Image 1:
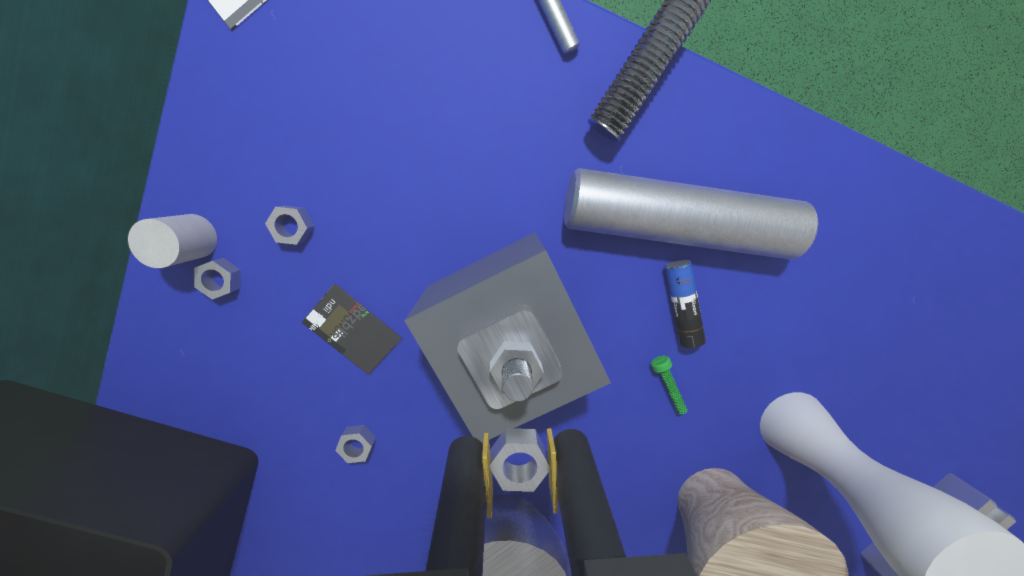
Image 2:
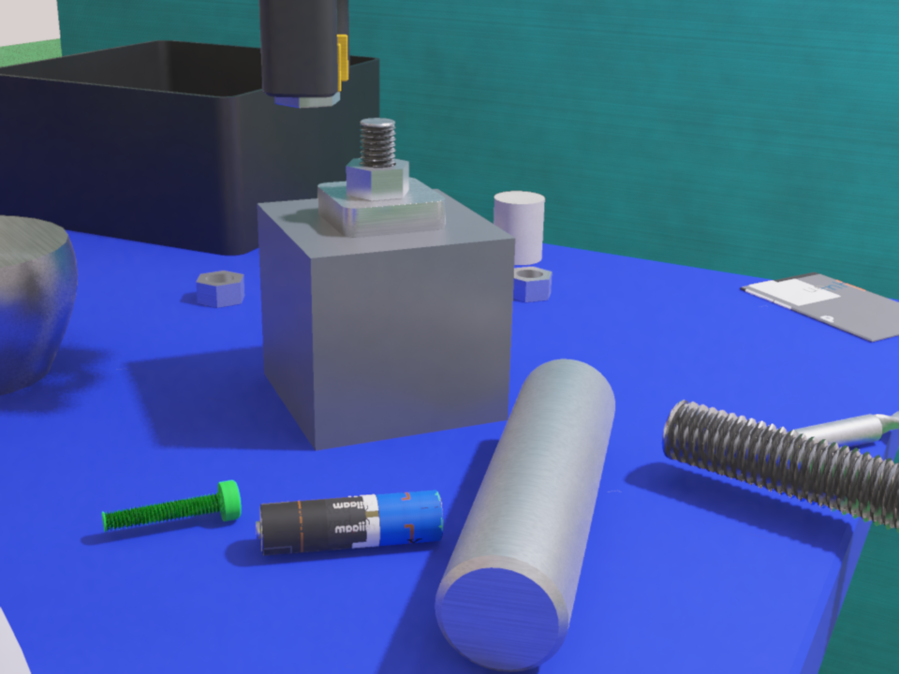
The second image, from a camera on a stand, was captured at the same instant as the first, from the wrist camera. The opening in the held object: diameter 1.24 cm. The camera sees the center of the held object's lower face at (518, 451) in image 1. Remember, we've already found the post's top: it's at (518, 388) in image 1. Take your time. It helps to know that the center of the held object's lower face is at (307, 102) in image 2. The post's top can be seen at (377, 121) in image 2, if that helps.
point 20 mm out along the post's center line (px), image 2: (377, 59)
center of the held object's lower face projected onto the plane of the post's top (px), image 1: (518, 442)
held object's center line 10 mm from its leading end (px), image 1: (519, 467)
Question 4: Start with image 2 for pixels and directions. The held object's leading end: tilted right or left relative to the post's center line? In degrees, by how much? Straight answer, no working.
0 deg
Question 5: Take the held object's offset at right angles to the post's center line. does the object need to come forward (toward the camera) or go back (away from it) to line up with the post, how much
forward, 3.6 mm
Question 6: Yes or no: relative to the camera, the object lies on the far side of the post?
Yes
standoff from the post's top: 5.5 mm
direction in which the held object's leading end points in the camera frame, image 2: [-0.02, 0.93, 0.36]
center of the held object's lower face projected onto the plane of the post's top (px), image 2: (308, 118)
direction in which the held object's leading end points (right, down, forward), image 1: [-0.02, -0.24, 0.97]
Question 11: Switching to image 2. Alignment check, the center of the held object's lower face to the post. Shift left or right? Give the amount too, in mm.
right, 22.9 mm
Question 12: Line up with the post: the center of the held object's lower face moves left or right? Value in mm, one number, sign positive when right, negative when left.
22.9
